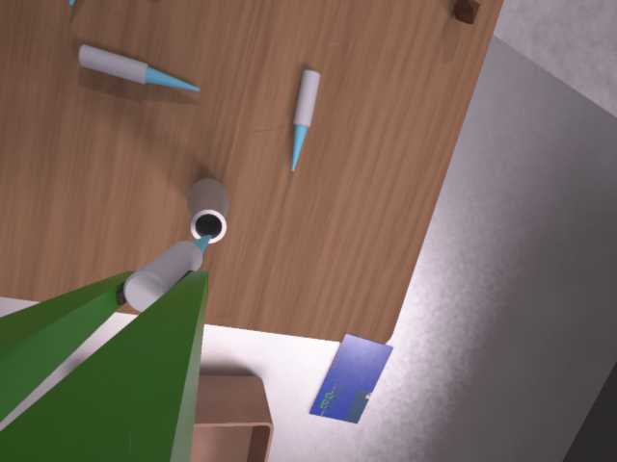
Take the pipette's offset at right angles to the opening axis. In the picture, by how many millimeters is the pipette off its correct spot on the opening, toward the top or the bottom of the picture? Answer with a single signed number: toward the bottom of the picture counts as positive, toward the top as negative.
+5 mm
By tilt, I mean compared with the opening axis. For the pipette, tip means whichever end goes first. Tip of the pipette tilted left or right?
Right
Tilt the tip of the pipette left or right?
Left
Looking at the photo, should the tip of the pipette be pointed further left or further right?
It should be pointed further left.
